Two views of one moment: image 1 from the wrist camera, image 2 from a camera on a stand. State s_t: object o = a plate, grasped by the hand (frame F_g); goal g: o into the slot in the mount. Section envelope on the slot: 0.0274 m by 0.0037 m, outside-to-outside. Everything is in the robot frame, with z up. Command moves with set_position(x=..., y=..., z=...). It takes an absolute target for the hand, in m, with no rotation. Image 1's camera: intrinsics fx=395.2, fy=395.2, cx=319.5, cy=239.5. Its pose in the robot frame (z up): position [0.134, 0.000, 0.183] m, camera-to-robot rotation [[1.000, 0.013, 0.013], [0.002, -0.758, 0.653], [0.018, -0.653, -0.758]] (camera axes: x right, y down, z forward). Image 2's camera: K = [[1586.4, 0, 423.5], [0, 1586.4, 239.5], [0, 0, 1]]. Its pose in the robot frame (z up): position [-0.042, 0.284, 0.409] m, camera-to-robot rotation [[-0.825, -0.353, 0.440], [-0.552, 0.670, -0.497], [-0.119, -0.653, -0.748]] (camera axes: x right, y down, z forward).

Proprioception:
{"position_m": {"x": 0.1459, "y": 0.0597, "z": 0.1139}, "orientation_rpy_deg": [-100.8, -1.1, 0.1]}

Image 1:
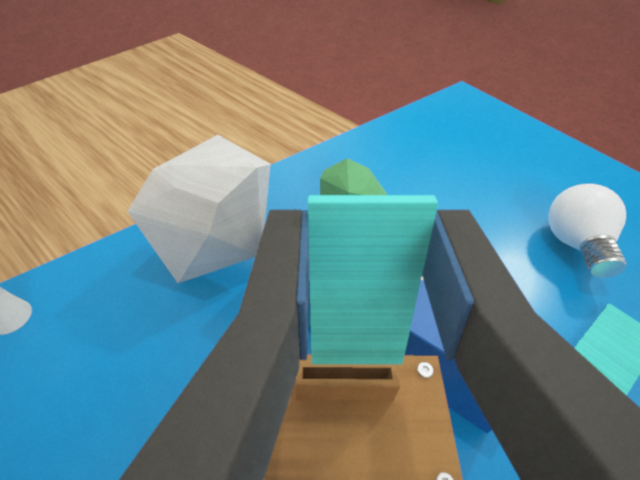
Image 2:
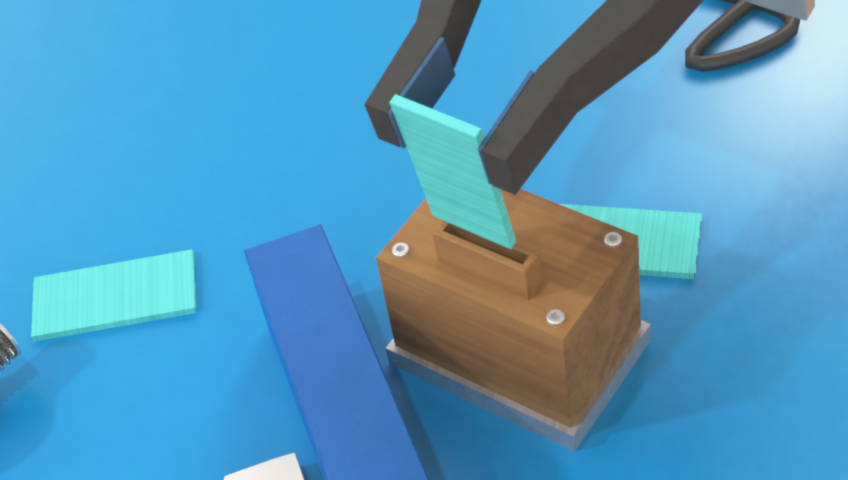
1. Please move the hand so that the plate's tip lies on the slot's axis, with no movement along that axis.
set_position(x=0.1435, y=0.0584, z=0.1139)
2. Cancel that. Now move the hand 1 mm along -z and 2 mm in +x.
set_position(x=0.1479, y=0.0597, z=0.1129)
